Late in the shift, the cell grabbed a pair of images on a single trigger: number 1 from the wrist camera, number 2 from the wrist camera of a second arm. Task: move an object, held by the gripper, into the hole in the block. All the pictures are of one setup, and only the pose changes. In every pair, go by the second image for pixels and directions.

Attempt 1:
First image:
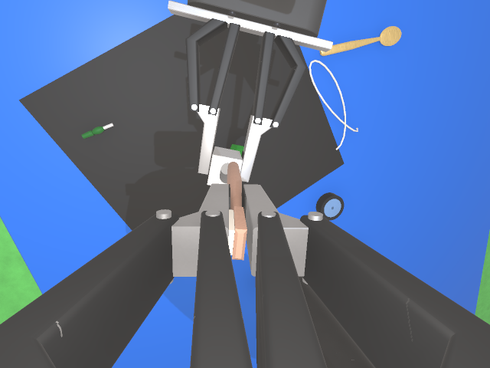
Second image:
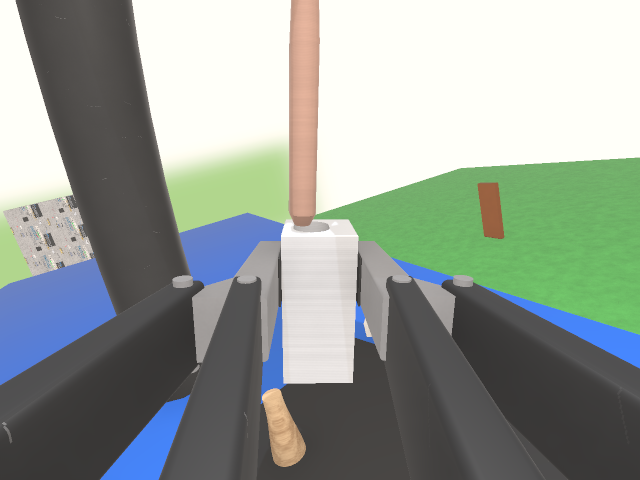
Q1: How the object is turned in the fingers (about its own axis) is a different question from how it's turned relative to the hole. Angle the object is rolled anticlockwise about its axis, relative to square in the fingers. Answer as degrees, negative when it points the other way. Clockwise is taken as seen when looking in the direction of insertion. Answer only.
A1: -4.1

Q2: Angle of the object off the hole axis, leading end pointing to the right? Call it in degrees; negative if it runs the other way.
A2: -0.9

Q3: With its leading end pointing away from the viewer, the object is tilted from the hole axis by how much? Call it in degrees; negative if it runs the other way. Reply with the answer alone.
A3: +1.2

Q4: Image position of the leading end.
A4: x=301, y=223

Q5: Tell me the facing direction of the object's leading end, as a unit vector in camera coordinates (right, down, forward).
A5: [-0.03, 0.96, 0.27]

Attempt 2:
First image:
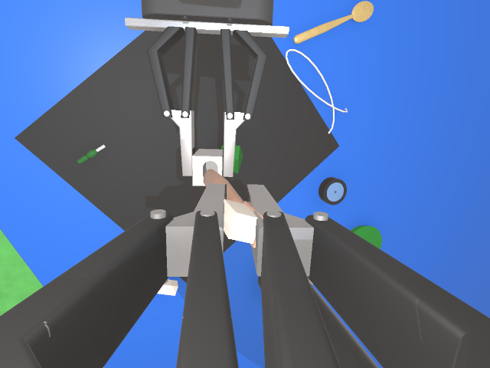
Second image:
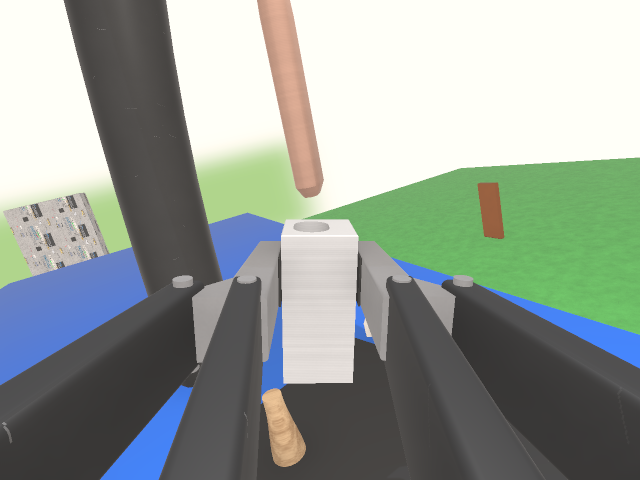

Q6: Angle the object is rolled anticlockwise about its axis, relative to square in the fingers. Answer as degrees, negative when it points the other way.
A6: -15.7

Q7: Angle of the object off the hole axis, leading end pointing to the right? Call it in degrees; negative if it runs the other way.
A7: +11.3

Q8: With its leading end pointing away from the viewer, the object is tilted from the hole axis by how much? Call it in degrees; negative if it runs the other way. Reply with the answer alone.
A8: +4.4

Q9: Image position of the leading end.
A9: x=312, y=194

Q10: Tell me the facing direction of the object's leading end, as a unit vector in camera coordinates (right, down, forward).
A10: [0.19, 0.93, 0.32]
